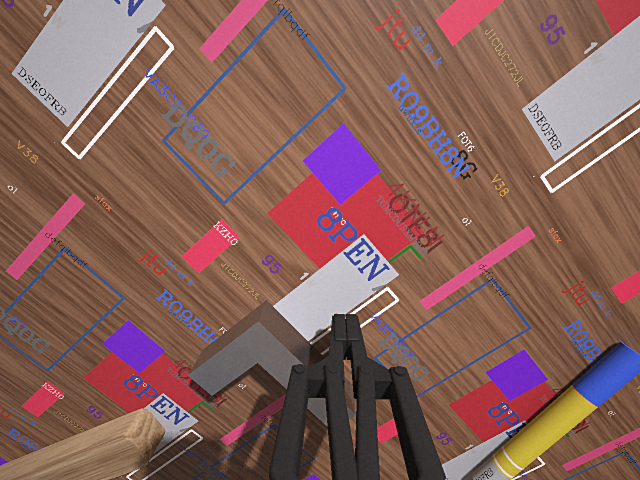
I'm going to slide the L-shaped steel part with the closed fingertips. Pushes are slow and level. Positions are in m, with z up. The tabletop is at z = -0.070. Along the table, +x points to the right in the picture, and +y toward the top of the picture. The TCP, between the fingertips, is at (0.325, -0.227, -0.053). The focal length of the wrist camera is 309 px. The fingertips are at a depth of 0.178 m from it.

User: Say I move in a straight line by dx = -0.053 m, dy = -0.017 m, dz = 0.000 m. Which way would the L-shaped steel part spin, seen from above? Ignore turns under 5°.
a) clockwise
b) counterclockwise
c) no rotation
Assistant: b
